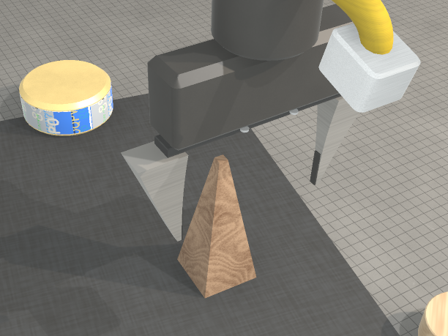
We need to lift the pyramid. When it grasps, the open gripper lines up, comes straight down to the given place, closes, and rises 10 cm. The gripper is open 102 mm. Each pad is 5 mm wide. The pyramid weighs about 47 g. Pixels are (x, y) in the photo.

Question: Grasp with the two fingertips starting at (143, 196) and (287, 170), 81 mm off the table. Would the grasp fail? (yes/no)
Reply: no
